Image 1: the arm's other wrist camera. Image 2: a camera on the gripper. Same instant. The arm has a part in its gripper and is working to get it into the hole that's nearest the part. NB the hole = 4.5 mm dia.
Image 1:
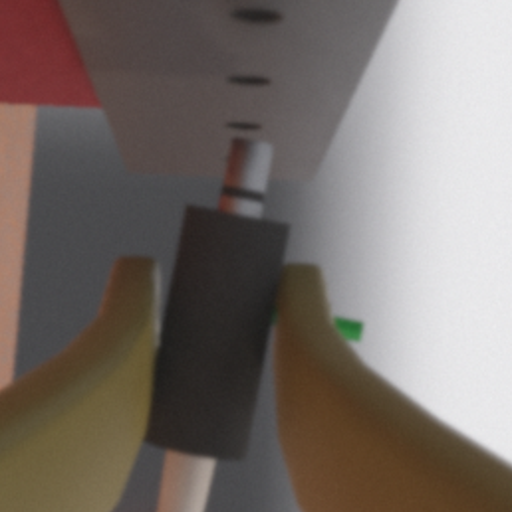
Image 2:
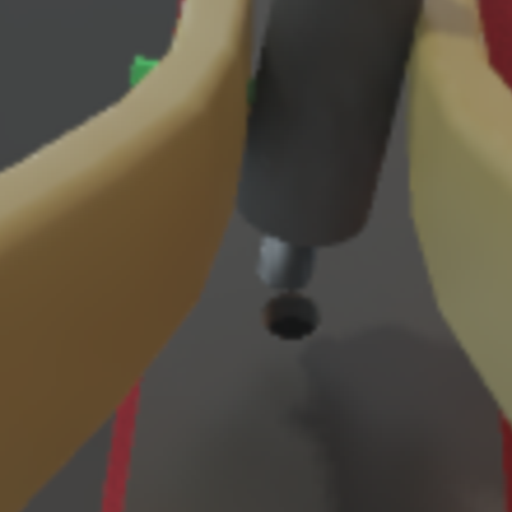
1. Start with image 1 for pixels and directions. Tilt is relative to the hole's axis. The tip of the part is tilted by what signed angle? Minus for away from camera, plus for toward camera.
+7°

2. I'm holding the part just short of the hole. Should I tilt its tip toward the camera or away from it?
Away from the camera.

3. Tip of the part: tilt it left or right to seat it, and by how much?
Left by 9°

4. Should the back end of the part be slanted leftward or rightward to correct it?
It should be slanted rightward.

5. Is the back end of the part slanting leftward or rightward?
It slants leftward.

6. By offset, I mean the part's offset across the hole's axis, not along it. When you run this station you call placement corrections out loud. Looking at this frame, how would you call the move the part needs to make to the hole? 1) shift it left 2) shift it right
1

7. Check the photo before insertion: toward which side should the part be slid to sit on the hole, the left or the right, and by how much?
The left, 0.7 mm

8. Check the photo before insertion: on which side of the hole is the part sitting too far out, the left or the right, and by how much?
The right, 0.7 mm

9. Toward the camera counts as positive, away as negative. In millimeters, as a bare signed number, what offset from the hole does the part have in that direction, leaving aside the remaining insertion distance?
1.3

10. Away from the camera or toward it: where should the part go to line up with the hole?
Away from it
